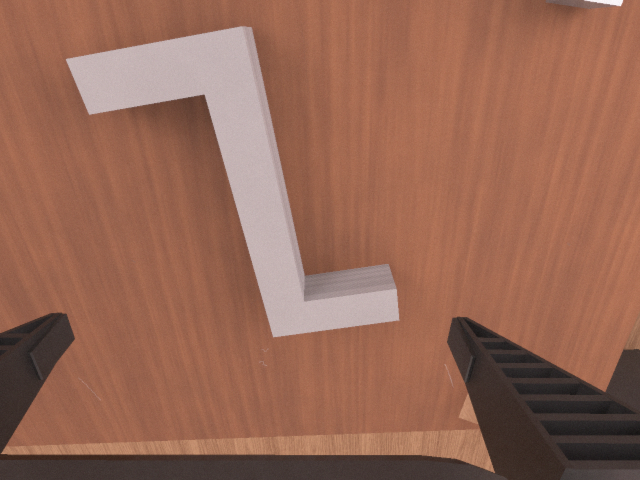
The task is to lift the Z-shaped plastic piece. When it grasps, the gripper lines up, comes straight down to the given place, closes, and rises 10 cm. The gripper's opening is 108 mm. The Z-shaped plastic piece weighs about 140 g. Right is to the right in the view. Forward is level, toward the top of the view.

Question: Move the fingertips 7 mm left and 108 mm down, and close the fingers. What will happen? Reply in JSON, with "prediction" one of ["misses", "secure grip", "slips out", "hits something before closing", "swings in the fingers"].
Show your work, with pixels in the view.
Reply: Open fingertips: (170, 190) and (374, 194)
Their height above the table: 10 mm
Way in: clear.
The fingers overlap it by 17 mm from their tips.
Width at the pads: 24 mm
Once gripped, the pads press on it about 10° from head-on.
Weight: about 140 g
Center of mass: (263, 201), 4 mm horizontally from the middle of where it's gripped
The pads can hold that.
Answer: {"prediction": "secure grip"}

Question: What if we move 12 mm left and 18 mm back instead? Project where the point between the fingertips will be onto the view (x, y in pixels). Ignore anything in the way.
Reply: (228, 372)

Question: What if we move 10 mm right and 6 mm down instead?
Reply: (296, 314)

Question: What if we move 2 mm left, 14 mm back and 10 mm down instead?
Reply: (264, 340)

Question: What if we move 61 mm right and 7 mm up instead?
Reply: (481, 343)
